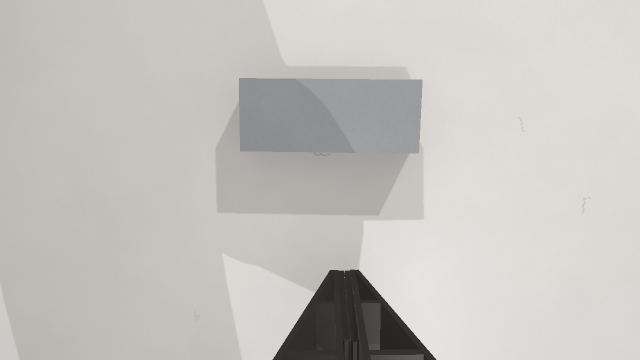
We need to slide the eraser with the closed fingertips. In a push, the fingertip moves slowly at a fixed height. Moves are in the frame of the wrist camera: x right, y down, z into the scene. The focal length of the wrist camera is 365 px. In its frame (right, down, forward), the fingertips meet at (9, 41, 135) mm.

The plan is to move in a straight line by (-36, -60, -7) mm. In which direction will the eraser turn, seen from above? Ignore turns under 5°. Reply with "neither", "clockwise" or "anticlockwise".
clockwise
